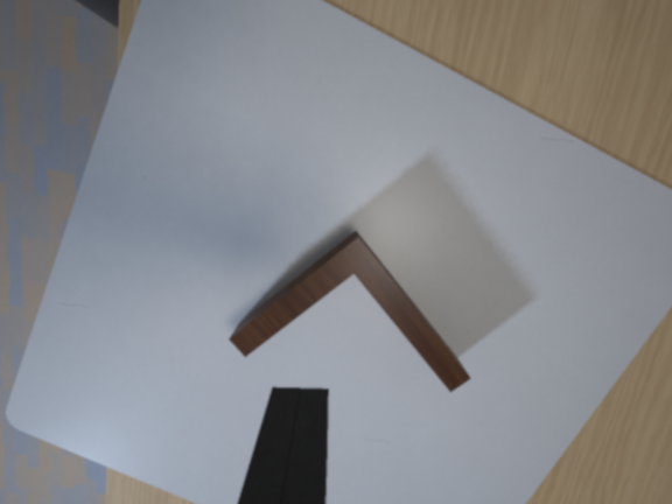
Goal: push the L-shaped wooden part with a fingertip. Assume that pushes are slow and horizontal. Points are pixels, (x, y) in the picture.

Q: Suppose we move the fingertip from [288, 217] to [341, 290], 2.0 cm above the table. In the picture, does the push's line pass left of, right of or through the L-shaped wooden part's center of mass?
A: Through it

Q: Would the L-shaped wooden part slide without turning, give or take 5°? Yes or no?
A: Yes
